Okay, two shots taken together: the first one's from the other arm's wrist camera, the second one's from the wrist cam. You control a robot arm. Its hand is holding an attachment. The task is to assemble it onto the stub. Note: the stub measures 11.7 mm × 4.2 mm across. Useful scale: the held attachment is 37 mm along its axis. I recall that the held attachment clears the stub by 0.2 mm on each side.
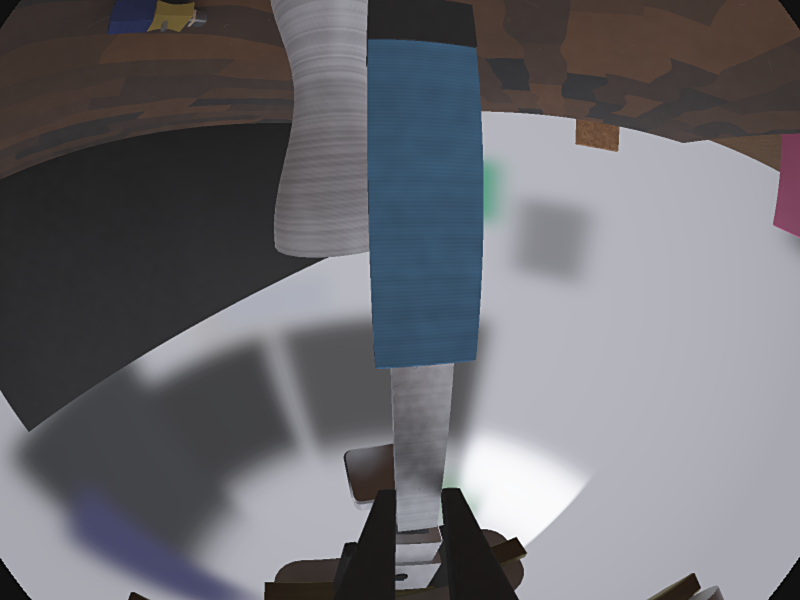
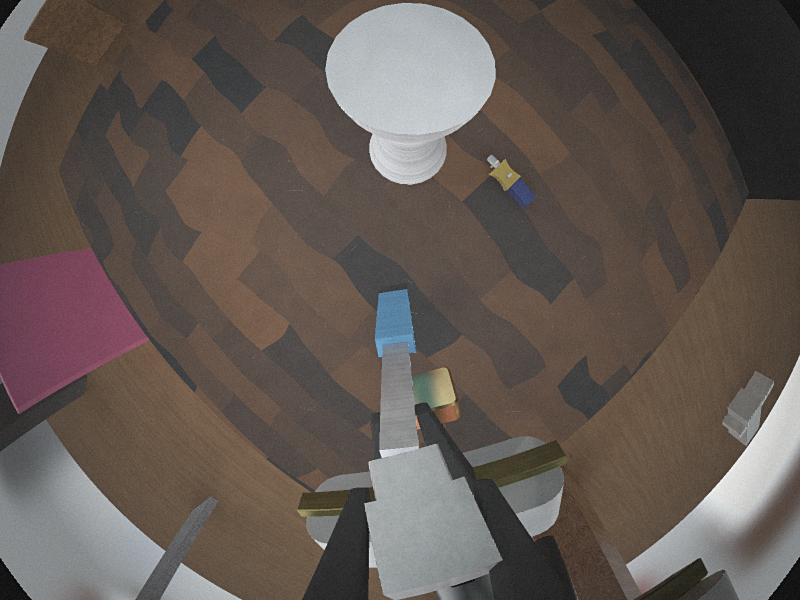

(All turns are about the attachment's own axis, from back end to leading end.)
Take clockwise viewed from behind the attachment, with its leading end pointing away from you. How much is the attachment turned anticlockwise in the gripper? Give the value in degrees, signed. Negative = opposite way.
7

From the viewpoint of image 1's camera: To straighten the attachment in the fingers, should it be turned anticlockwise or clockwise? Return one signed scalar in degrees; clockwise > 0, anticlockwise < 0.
-7

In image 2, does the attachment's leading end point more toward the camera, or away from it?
away
